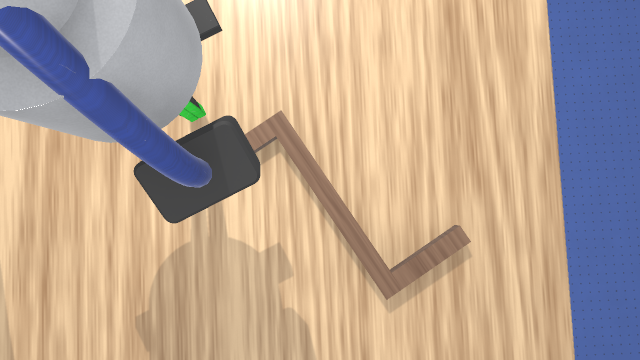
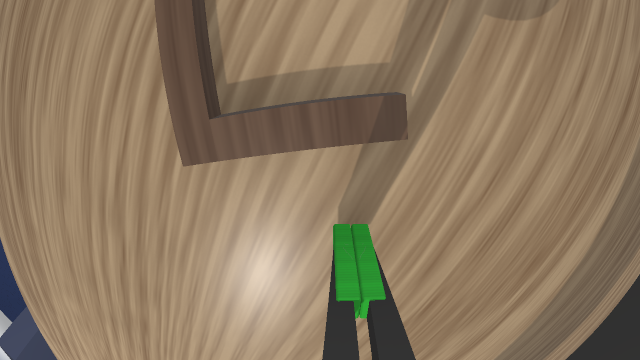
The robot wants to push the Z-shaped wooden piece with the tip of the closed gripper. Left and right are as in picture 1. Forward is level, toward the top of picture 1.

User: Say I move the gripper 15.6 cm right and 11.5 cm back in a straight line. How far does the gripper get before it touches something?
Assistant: About 3.3 cm
